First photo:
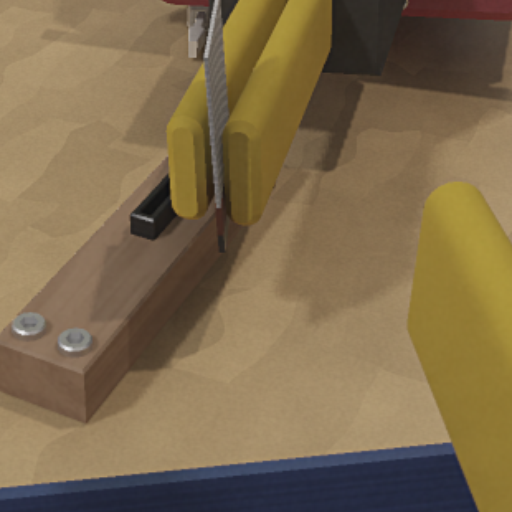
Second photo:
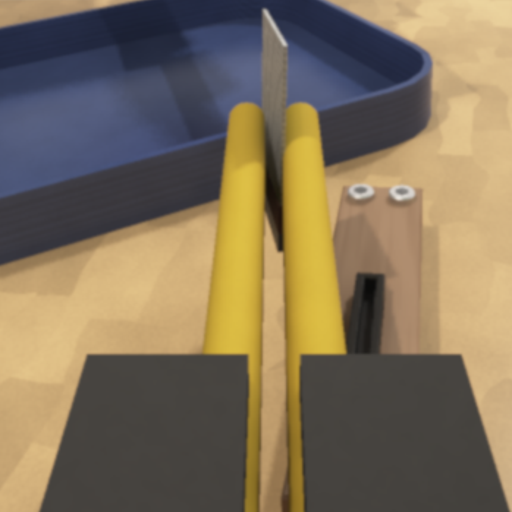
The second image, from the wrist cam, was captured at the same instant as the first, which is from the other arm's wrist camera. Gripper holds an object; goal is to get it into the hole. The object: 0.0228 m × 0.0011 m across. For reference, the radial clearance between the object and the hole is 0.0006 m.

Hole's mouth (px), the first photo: (172, 183)
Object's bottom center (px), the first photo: (227, 215)
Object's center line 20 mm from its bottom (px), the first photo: (220, 125)
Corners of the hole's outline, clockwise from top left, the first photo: (192, 154), (202, 157), (150, 214), (140, 211)
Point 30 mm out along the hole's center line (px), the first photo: (173, 54)
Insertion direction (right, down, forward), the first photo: [0.03, 0.78, 0.63]
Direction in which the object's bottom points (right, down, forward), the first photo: [0.13, 0.77, 0.63]
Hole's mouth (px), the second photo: (365, 318)
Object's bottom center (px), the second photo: (270, 220)
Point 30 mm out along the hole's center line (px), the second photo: (363, 176)
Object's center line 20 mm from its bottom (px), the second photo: (272, 129)
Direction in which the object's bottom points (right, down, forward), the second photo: [-0.02, 0.89, 0.46]
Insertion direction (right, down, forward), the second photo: [0.08, 0.86, 0.50]
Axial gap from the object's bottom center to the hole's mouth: 8.9 mm
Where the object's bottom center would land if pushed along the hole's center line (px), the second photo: (274, 256)
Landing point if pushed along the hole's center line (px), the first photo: (225, 253)
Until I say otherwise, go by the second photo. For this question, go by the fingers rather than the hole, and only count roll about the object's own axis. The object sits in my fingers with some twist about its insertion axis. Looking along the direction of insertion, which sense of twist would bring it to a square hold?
Clockwise
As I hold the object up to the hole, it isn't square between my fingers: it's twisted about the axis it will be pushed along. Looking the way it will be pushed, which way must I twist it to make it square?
Clockwise
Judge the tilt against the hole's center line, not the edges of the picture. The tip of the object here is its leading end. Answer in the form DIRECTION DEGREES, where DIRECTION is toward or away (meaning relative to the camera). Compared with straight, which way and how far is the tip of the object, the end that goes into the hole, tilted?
toward 2.7
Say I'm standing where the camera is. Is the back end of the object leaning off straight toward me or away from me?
Away
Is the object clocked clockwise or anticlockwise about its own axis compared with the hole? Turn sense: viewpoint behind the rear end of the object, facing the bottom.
Anticlockwise
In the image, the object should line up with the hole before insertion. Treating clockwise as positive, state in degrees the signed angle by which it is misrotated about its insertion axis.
-20.1°
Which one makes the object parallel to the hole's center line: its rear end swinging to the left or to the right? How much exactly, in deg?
5.2° left
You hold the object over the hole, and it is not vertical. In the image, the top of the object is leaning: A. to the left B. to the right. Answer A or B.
B
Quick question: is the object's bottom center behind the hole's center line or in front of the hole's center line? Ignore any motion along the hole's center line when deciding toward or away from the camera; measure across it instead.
Behind
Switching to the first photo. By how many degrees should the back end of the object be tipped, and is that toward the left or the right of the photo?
5.7°, toward the right.
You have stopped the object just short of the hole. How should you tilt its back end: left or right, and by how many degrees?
Right, 5.7°
